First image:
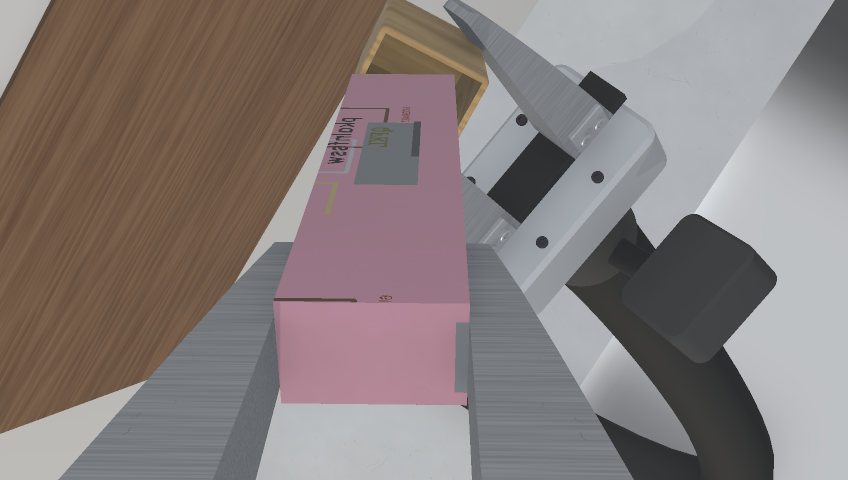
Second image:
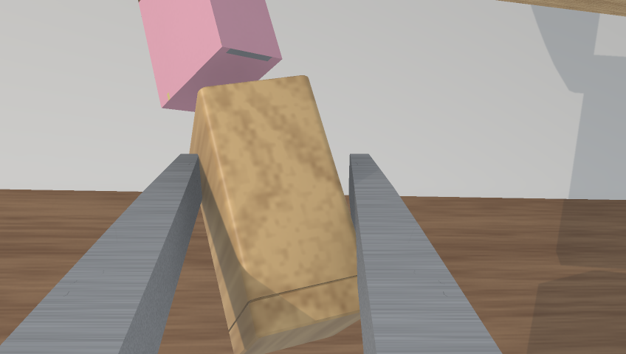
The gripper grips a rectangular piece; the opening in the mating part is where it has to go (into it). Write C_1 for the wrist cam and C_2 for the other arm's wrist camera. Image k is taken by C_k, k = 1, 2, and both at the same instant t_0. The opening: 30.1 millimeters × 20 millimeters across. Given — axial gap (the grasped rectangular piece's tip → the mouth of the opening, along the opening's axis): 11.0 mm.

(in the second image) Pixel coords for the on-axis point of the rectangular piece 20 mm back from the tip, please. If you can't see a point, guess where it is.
[202, 13]
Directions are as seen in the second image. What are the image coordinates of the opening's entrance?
[244, 118]
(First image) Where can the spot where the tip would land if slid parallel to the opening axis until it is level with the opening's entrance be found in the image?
[404, 93]
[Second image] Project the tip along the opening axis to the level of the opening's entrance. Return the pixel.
[231, 125]
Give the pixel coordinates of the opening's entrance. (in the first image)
[417, 89]
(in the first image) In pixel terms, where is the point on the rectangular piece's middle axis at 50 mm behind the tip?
[395, 171]
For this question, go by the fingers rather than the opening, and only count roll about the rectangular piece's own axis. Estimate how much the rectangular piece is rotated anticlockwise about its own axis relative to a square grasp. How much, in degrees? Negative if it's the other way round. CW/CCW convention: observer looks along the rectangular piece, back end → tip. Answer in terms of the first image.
0
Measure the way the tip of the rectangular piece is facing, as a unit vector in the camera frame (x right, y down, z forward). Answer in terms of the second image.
[0.26, 0.91, -0.32]
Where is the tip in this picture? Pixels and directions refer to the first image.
[403, 105]
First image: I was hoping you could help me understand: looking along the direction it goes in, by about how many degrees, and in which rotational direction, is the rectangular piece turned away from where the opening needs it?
27° counterclockwise
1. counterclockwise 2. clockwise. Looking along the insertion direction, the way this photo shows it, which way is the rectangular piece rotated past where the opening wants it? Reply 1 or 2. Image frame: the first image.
1
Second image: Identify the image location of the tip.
[220, 84]
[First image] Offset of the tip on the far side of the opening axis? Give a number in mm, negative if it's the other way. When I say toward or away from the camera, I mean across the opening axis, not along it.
1.5
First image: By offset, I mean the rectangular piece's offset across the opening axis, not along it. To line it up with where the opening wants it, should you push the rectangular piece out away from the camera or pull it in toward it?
Pull in
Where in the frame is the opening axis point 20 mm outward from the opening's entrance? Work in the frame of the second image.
[224, 44]
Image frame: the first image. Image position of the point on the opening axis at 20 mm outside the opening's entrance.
[416, 110]
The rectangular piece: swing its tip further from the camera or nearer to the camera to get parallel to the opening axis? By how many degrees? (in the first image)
0°
